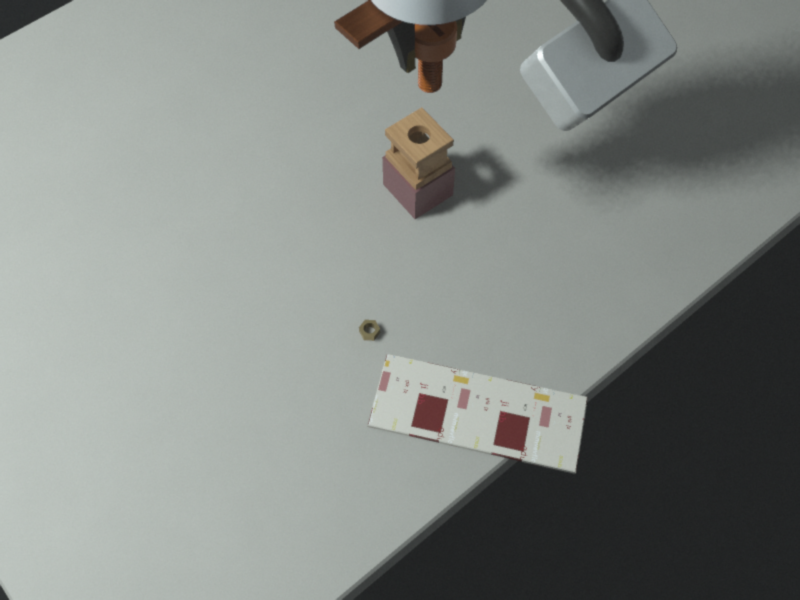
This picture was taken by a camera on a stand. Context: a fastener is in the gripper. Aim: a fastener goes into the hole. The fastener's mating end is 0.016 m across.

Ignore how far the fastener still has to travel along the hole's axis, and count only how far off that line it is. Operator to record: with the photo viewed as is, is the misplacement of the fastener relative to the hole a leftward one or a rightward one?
Rightward
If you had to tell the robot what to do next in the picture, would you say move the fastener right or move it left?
I'd say move it left.
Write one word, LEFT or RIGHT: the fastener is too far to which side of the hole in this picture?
RIGHT
